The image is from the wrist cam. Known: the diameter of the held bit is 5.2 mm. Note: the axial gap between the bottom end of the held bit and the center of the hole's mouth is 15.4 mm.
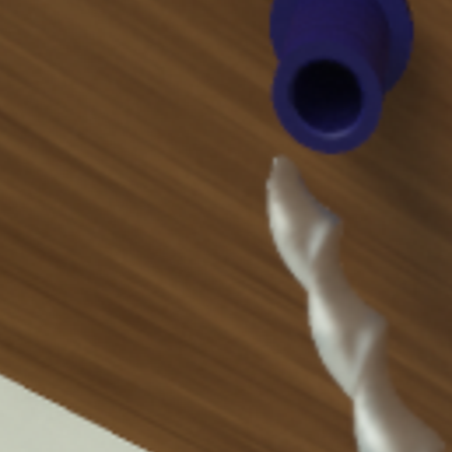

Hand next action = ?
Swing the held bit's tail end 19° to the left and 4° nearer to the camera, pivoting on its leading end. Move the held bit 1 mm to the right and 2 mm nearer to the camera. Then push it straight in.

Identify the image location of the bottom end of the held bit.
(289, 186)

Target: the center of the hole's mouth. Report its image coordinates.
(327, 98)

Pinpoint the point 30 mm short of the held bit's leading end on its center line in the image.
(392, 429)

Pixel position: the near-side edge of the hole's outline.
(335, 63)

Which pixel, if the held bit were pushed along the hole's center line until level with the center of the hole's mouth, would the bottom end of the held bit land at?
(306, 115)
